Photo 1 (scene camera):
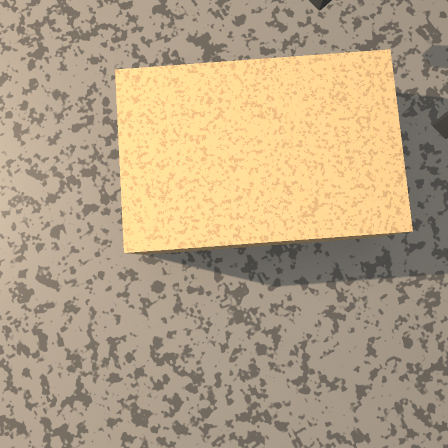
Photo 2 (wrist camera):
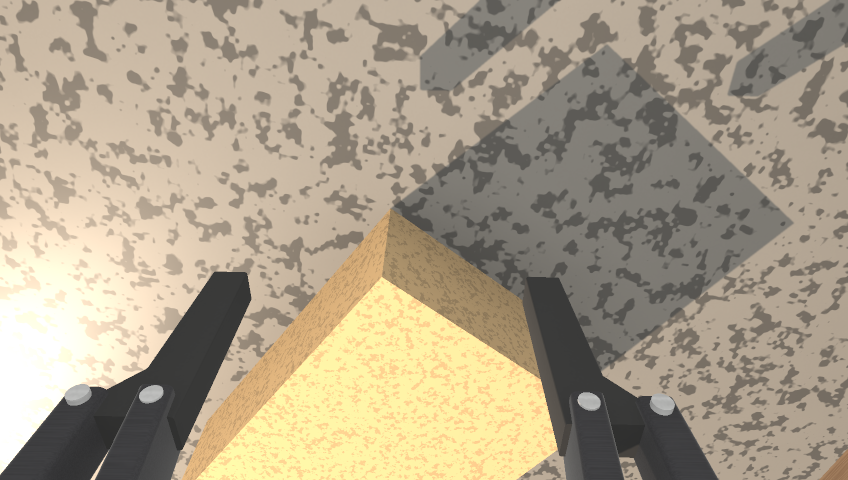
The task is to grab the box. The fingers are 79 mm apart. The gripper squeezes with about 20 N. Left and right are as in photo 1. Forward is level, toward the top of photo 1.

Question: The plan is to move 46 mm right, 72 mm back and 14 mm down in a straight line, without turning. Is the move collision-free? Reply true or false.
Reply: false
